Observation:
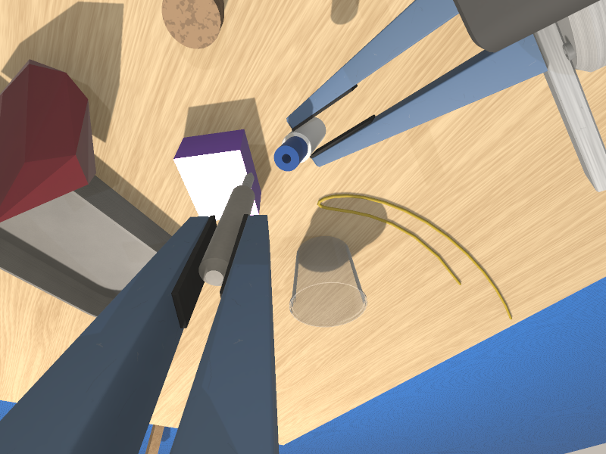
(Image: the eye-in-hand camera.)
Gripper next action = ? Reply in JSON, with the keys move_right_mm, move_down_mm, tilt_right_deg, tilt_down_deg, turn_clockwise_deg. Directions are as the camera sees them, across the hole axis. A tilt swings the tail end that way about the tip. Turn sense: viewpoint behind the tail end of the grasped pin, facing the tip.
{"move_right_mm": 10.3, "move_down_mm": -2.7, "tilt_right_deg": -15, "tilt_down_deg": 1, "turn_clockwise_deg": 0}
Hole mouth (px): (286,158)
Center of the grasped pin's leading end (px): (251,173)
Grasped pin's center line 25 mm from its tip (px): (241,200)
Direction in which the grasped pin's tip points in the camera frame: [-0.01, -0.48, 0.88]
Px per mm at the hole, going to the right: 2.4
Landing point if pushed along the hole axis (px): (262,163)
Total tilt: 14.8 deg
